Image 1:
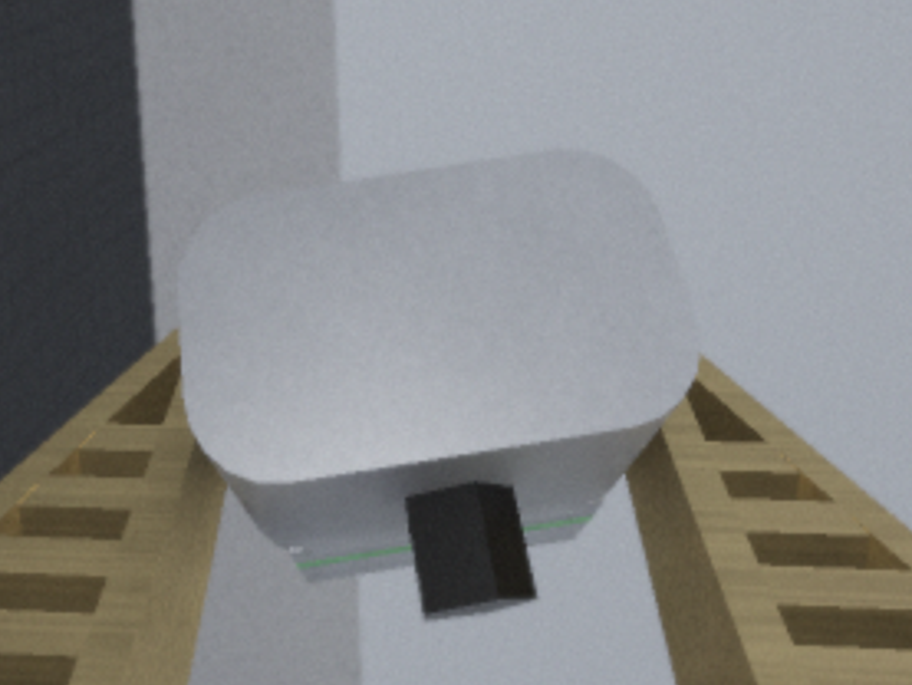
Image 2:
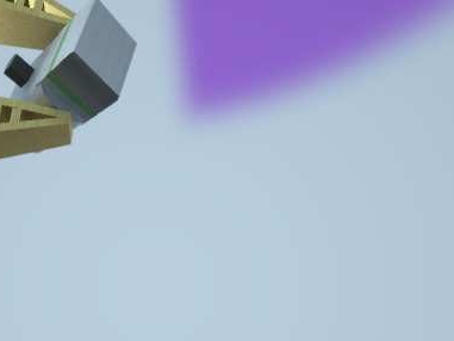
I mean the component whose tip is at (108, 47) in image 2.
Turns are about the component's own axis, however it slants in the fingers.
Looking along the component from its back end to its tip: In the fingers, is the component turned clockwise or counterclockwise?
counterclockwise
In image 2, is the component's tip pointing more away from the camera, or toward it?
toward
